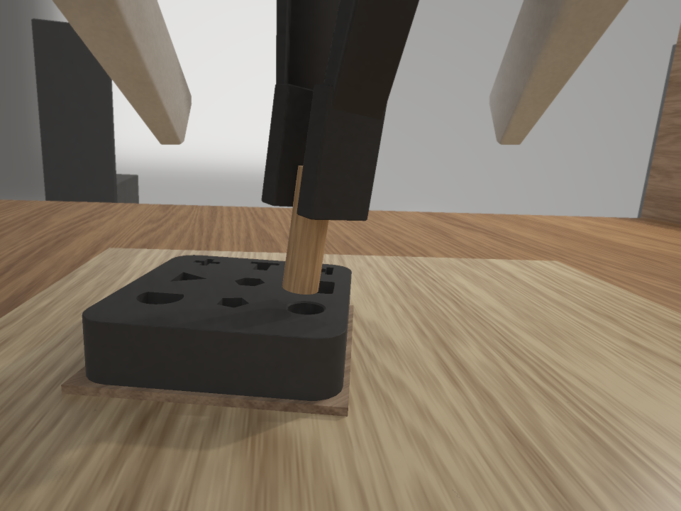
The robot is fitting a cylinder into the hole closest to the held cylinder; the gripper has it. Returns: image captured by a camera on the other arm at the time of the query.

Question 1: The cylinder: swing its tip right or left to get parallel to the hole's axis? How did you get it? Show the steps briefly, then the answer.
Tip at (300, 288)
20 mm back along its center line: (307, 237)
If it were straight, that would be at (302, 236)
The difference has a component of 5.1 px right
At about 2.72 px/mm, that's 5.1 / 2.72 = 1.9 mm
Its back end leans asin(1.9 / 20) = 5° that way, so its tip points left
Final answer: right
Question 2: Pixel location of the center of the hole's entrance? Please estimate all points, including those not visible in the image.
(305, 307)
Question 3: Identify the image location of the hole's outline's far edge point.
(306, 301)
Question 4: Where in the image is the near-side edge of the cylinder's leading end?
(299, 294)
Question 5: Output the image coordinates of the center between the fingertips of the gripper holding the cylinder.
(313, 211)
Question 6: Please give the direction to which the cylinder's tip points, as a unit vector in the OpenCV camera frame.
[-0.15, 0.96, 0.22]
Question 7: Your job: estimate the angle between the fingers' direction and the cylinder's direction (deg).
0
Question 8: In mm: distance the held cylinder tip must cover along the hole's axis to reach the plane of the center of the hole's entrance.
8.3 mm
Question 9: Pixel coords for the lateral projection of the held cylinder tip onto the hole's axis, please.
(306, 287)
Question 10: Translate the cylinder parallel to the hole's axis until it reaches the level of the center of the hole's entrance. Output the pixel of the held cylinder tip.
(299, 309)
